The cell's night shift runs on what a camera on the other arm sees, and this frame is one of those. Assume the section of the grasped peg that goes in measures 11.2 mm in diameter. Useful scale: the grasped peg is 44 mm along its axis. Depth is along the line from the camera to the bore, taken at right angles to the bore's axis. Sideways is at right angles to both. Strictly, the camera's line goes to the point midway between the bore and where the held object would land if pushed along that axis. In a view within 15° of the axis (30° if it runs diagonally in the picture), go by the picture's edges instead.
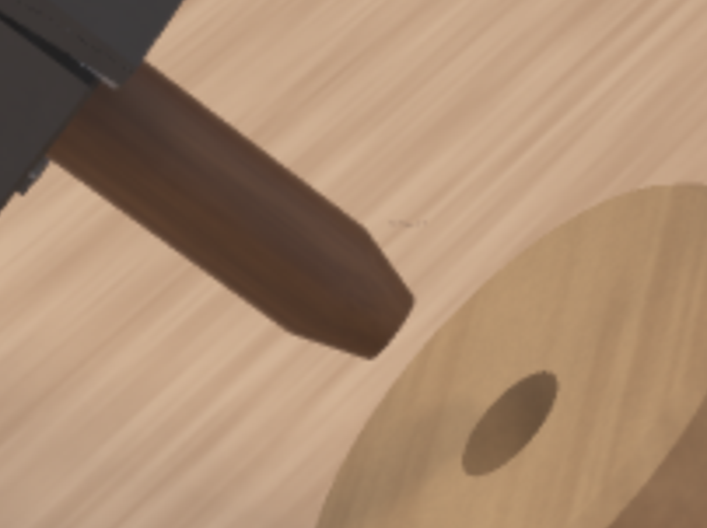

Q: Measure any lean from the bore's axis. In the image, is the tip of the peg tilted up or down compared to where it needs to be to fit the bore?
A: up
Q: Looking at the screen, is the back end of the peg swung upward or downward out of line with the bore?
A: downward
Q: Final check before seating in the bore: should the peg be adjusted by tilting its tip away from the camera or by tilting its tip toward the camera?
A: It should be adjusted by tilting its tip 9.2° away from the camera.
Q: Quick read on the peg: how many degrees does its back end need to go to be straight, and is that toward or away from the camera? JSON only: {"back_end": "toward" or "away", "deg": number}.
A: {"back_end": "toward", "deg": 9.2}
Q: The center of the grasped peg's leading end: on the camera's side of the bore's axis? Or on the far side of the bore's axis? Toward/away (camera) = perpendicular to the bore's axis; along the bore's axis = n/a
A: far side
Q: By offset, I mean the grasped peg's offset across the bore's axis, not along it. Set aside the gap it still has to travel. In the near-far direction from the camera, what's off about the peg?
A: It's too far from the camera.
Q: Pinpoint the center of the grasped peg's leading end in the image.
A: (391, 328)
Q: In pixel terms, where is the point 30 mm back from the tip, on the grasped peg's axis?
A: (91, 105)
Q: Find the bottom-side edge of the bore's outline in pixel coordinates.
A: (466, 473)
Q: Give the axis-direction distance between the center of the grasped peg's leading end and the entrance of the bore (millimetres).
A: 13 mm
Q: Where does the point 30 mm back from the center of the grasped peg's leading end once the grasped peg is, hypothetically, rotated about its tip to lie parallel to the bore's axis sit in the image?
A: (116, 85)
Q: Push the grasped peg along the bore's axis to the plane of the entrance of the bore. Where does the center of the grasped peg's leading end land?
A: (493, 418)
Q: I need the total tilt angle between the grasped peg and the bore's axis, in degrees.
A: 10.4°
